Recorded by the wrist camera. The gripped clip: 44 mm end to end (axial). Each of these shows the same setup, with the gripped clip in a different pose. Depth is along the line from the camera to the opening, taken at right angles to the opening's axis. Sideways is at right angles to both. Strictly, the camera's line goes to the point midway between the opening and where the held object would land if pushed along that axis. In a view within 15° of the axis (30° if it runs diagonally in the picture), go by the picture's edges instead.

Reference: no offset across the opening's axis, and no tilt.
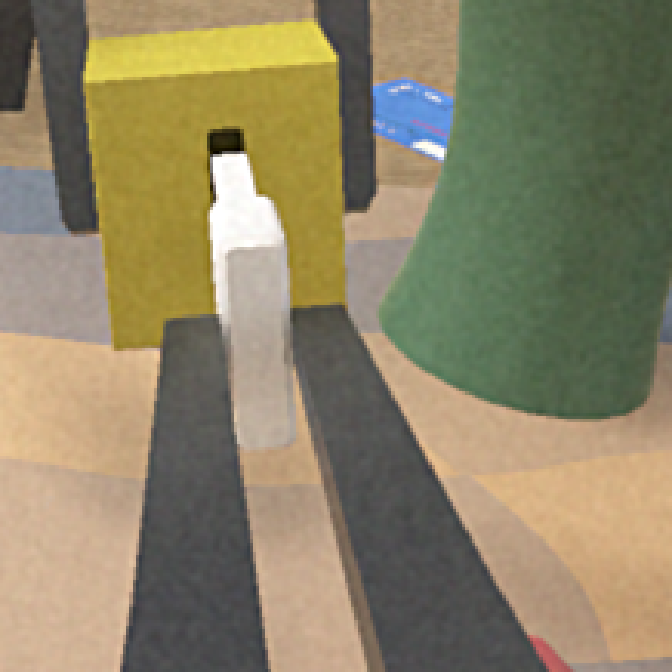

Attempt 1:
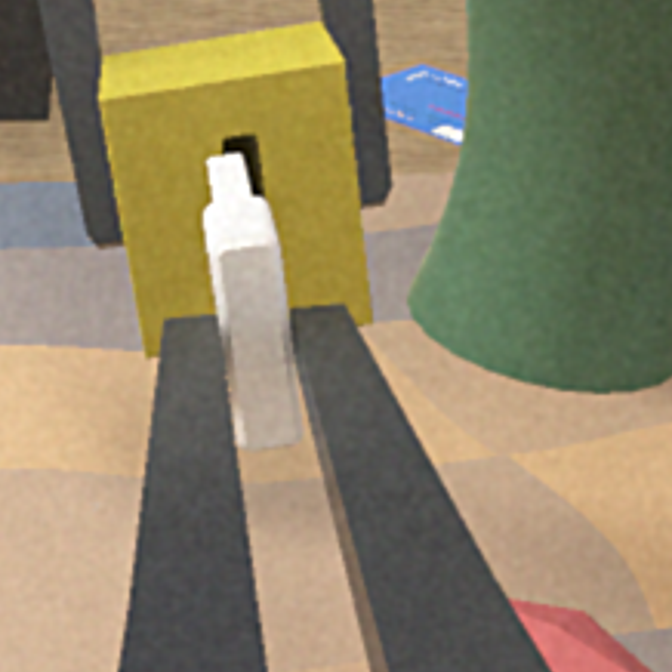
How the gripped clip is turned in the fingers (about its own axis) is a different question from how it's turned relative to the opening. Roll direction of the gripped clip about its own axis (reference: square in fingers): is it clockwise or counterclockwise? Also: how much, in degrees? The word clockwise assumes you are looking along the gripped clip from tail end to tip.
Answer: 3.8° counterclockwise

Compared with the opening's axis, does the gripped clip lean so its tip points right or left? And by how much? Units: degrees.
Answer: 0.1° right

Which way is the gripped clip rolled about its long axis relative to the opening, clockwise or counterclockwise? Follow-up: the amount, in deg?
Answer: 0.4° clockwise

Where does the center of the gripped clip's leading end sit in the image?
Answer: (234, 225)

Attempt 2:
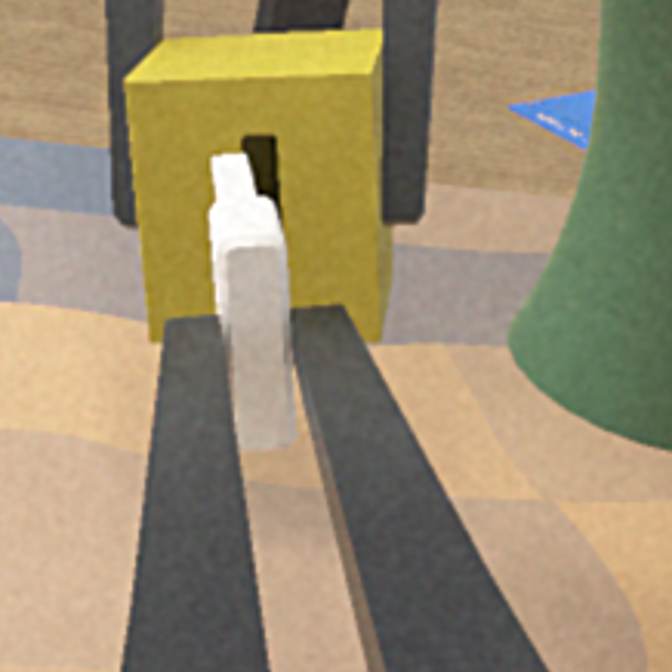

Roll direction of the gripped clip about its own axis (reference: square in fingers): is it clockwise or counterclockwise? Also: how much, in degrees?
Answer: 0.0°

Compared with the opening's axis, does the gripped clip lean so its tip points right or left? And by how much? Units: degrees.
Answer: 11.3° left

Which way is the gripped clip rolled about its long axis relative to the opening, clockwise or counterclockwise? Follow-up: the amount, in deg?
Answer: 0.0°

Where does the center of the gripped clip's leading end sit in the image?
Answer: (233, 225)

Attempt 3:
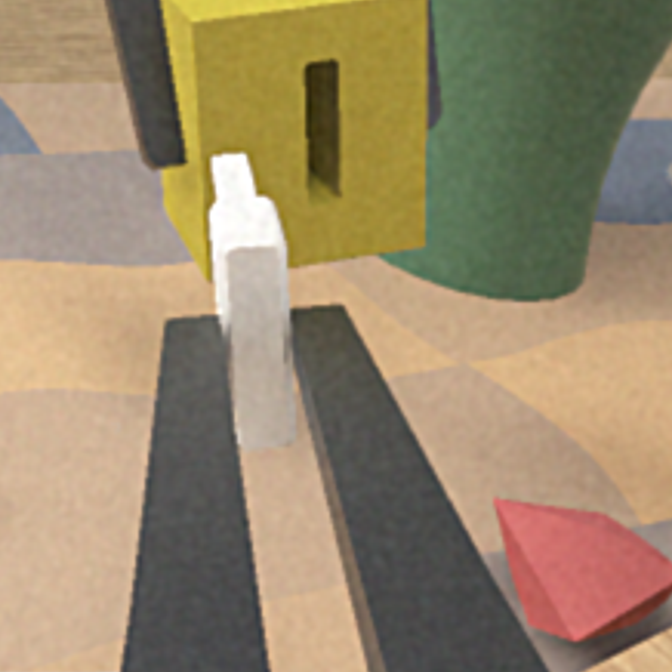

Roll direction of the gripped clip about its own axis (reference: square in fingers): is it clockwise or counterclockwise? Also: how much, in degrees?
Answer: 0.0°

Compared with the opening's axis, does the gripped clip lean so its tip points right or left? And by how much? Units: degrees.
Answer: 11.5° right

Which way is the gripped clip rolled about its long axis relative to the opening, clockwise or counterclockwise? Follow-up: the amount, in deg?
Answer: 0.0°

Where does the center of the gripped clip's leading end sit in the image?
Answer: (233, 225)

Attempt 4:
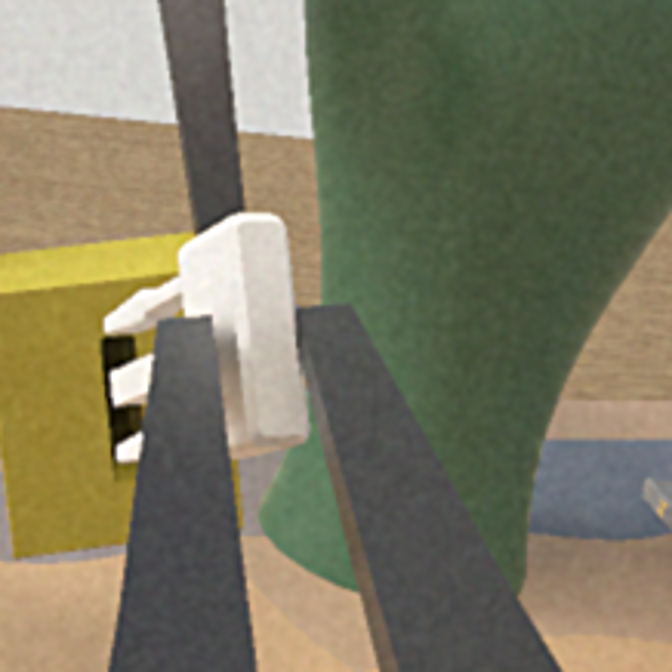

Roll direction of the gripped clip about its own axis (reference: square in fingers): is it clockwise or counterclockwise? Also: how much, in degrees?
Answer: 1.3° counterclockwise

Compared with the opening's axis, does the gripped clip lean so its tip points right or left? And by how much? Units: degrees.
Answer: 22.7° left

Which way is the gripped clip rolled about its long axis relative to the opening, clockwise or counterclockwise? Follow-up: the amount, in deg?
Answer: 5.7° clockwise

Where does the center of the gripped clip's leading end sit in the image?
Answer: (126, 389)

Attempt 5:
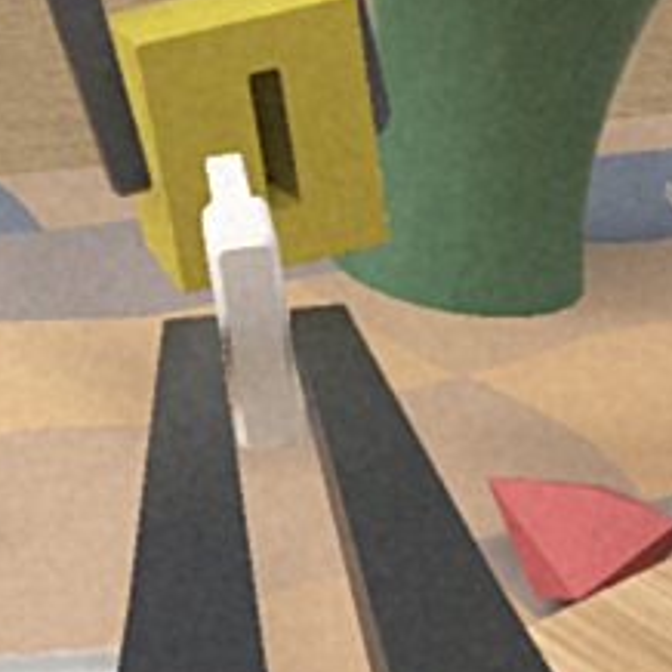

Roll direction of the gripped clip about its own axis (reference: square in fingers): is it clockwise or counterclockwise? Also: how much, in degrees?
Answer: 4.6° counterclockwise

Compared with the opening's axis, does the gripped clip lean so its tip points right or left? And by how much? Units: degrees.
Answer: 11.5° right

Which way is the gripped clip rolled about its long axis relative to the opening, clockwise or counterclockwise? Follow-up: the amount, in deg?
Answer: 1.4° clockwise

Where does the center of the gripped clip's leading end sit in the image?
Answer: (234, 225)

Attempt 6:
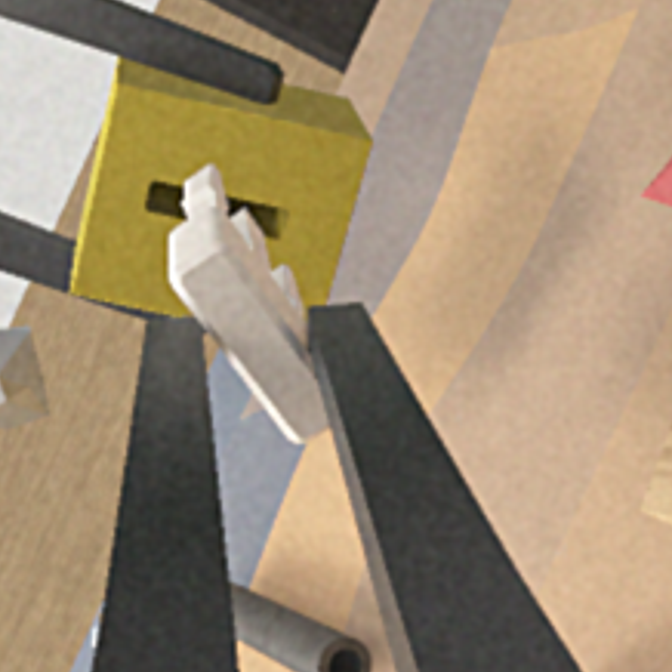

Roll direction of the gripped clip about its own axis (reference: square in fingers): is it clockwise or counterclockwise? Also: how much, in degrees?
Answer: 31.0° counterclockwise

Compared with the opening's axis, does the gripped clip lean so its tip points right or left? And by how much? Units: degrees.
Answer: 0.3° right

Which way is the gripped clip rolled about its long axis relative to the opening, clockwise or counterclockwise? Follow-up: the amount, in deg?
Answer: 41.3° clockwise

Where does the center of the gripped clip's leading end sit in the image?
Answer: (239, 229)

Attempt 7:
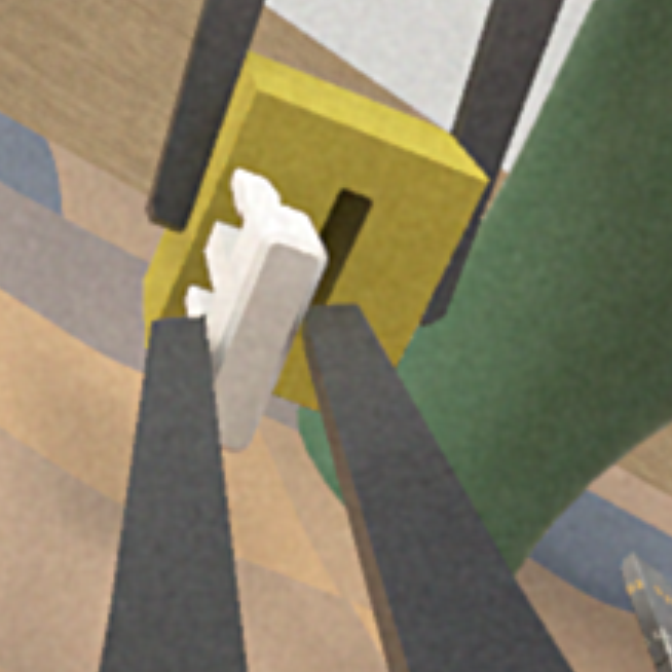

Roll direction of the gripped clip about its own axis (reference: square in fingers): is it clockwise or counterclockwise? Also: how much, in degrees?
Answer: 25.1° clockwise

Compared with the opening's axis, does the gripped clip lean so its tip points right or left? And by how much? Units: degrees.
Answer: 1.3° left

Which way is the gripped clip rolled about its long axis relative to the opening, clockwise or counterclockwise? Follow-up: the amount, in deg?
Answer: 1.7° counterclockwise

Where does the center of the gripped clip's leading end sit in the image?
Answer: (226, 240)
